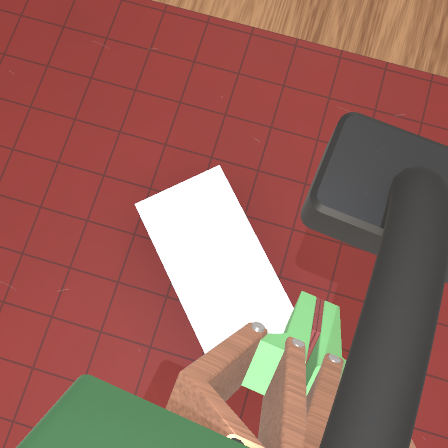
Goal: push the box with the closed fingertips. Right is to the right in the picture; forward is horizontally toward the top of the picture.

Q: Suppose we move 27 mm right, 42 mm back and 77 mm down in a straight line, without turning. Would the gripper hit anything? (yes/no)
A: no
